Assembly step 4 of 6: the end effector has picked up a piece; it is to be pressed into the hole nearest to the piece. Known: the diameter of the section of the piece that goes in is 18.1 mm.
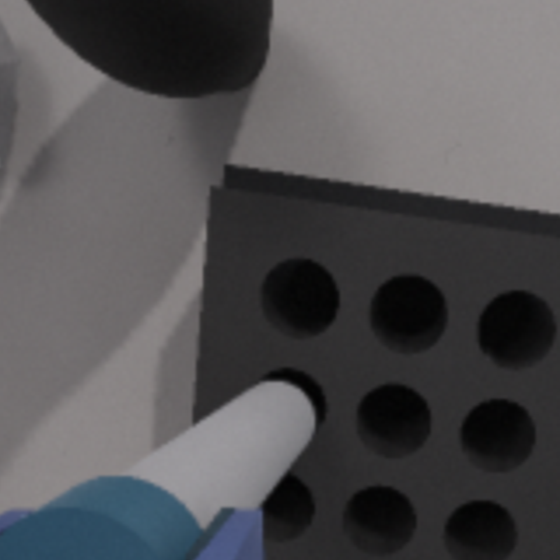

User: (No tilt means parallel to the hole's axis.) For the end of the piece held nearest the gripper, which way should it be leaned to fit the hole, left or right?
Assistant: right

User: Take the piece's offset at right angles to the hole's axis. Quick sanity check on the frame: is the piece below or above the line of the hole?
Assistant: Below

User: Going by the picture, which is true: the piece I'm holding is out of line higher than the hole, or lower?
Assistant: lower

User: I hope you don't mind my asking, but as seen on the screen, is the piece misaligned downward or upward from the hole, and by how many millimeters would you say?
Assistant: Downward, 1.3 mm
